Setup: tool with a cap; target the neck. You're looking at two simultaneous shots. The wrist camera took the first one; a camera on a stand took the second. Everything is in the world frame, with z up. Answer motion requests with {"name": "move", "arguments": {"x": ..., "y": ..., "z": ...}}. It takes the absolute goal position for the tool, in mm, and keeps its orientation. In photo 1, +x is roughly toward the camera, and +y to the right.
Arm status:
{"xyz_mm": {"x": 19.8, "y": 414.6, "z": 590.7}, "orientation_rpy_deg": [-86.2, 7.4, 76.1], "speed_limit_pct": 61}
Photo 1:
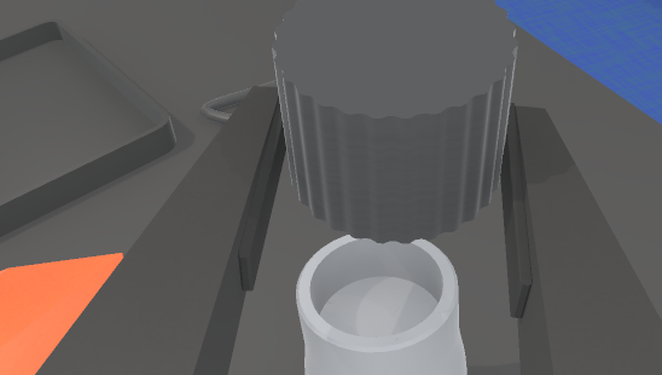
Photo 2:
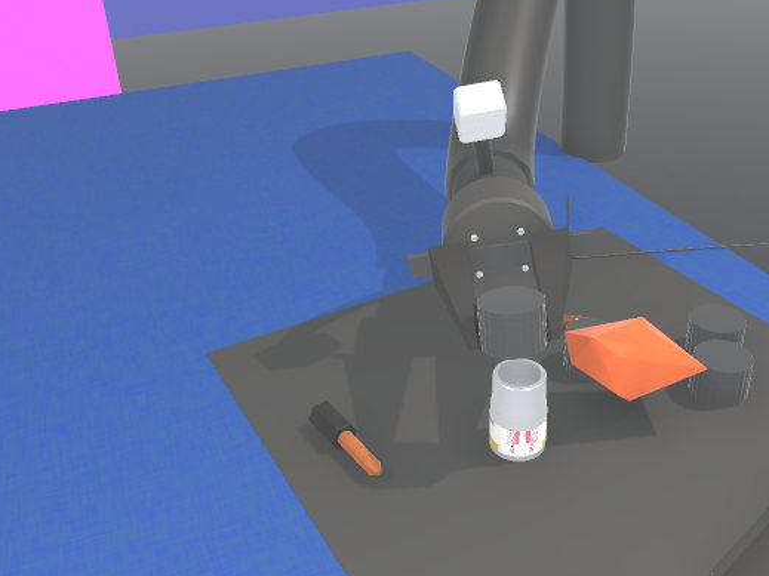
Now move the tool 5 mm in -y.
{"name": "move", "arguments": {"x": 19.8, "y": 409.6, "z": 590.7}}
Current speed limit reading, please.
61%
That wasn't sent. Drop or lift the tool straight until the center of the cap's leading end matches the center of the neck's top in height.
{"name": "move", "arguments": {"x": 19.8, "y": 414.6, "z": 563.3}}
